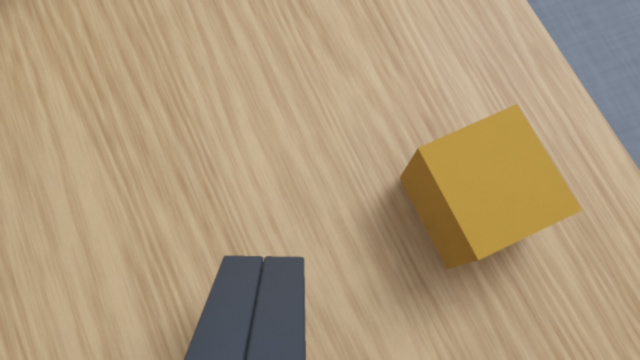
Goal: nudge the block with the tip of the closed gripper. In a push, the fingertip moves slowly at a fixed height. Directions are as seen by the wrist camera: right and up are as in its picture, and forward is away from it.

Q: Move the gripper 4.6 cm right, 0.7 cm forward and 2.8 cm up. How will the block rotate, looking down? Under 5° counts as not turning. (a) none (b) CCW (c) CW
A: c
